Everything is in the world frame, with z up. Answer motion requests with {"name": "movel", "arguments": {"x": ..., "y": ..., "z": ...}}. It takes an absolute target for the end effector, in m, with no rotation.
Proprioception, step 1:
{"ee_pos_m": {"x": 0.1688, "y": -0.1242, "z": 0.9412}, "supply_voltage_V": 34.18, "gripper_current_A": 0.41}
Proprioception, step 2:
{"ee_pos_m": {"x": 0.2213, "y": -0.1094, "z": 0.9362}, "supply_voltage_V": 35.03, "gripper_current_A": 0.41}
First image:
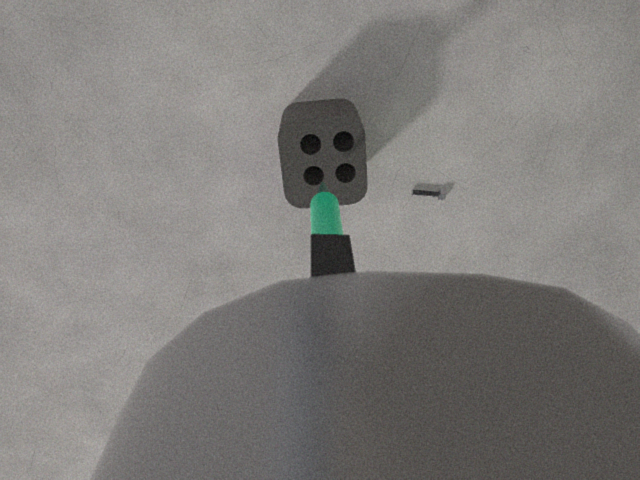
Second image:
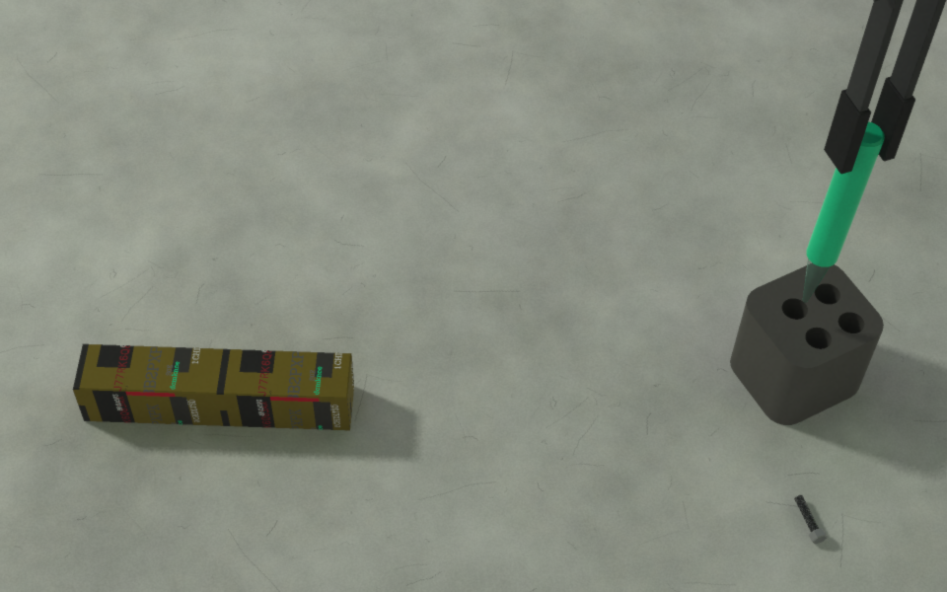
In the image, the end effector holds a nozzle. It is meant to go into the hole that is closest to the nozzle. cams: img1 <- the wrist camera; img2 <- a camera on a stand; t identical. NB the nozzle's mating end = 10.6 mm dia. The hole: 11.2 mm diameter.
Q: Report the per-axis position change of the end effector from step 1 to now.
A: {"x": 0.0525, "y": 0.0148, "z": -0.0050}
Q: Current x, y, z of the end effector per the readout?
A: {"x": 0.2213, "y": -0.1094, "z": 0.9362}
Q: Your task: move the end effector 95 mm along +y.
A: {"name": "movel", "arguments": {"x": 0.2213, "y": -0.0144, "z": 0.9362}}
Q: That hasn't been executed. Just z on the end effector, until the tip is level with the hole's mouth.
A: {"name": "movel", "arguments": {"x": 0.2213, "y": -0.1094, "z": 0.9242}}
